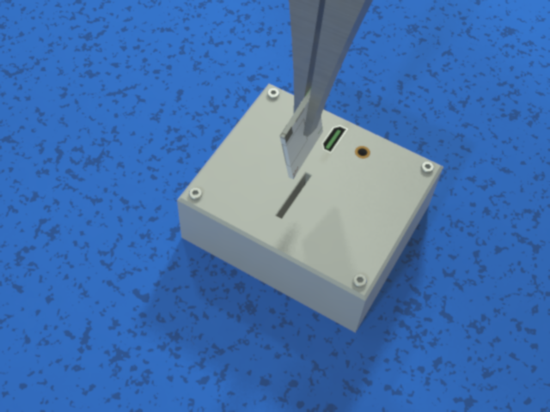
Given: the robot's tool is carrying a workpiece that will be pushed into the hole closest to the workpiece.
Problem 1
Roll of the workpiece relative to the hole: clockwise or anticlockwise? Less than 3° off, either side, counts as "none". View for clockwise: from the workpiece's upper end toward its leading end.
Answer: none
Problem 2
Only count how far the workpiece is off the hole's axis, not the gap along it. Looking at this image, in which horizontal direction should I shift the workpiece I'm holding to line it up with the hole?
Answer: To the left.
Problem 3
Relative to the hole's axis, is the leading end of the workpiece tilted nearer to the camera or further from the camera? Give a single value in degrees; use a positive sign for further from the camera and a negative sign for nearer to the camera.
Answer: 7
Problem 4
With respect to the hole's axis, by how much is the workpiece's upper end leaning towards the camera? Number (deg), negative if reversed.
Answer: 7
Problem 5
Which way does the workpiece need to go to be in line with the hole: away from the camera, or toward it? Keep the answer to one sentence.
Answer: It needs to go toward the camera.
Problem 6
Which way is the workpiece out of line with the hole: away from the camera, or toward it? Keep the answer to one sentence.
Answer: It is out of line away from the camera.
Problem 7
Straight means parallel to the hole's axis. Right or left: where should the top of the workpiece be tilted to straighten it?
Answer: right
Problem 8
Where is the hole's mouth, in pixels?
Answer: [293, 195]
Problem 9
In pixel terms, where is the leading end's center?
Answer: [306, 154]
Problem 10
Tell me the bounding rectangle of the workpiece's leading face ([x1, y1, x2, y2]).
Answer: [288, 129, 323, 179]
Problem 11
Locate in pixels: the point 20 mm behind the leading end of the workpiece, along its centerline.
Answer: [301, 128]
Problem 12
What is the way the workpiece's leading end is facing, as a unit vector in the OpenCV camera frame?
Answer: [0.12, 0.43, 0.90]
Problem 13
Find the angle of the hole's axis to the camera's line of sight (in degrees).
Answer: 33°
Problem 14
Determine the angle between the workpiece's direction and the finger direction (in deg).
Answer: 27°
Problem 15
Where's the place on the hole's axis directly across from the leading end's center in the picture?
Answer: [297, 166]
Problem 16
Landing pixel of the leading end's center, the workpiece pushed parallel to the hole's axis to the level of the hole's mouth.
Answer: [302, 183]
